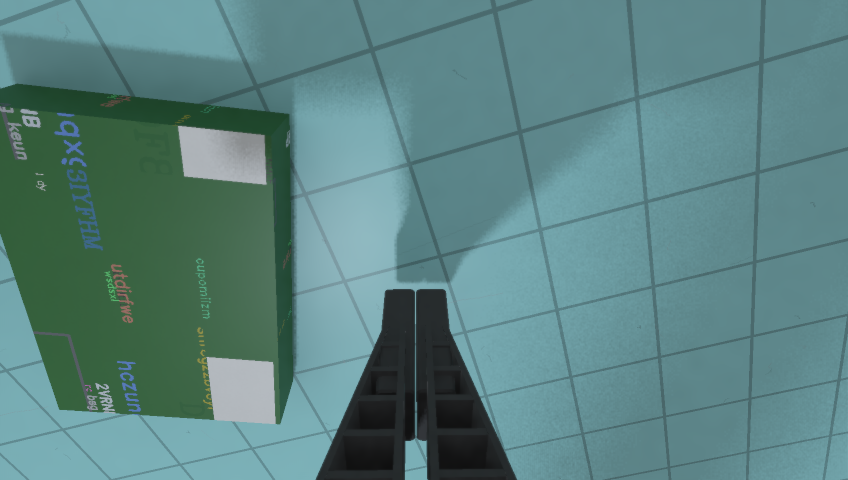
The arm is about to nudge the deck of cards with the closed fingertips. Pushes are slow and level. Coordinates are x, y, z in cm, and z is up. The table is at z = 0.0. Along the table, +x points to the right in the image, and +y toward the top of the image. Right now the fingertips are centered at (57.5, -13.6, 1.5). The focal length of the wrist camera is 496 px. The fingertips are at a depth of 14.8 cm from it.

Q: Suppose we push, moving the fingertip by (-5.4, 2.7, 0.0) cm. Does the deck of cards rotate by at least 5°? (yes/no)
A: yes
